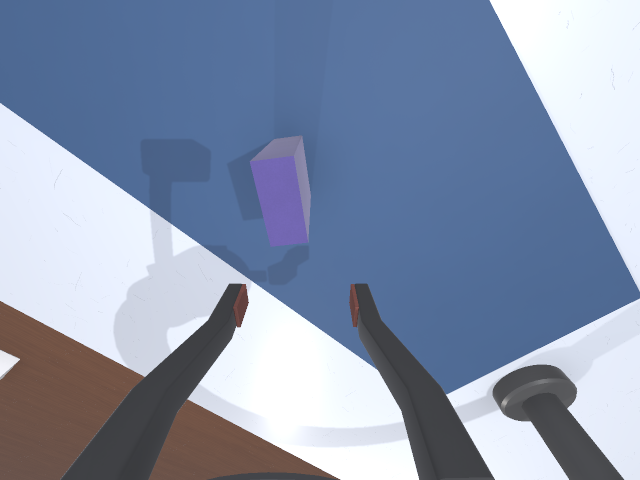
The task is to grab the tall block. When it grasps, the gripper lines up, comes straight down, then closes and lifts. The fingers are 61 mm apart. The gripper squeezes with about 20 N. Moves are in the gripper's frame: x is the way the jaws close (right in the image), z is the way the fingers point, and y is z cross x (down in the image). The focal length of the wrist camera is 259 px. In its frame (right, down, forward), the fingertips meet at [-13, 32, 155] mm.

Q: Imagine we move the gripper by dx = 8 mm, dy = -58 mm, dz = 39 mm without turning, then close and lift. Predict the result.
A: It's held firmly, and lifts cleanly.
